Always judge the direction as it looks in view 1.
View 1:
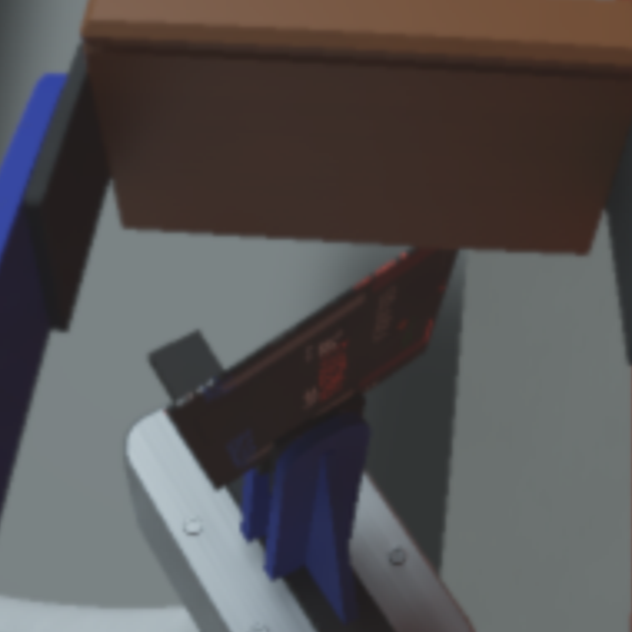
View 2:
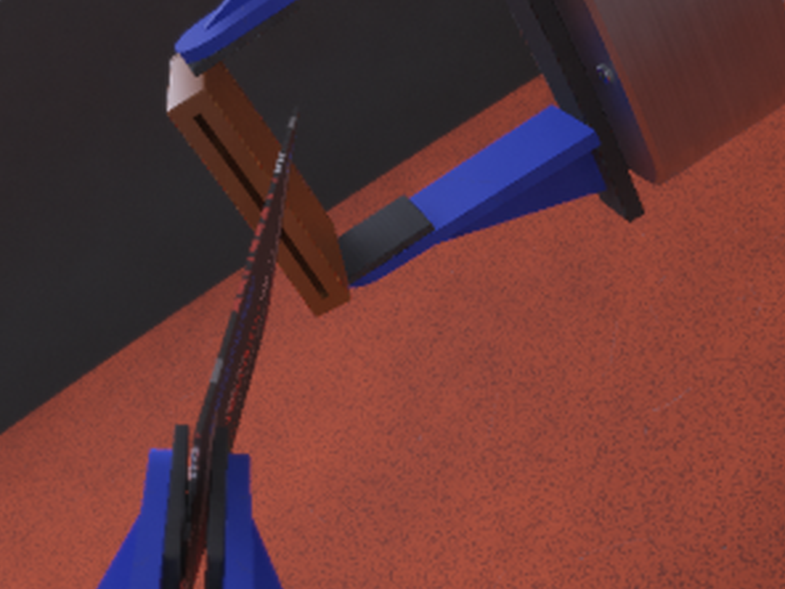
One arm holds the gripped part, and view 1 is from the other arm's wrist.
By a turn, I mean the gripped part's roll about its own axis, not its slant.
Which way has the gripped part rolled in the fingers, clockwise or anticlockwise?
anticlockwise
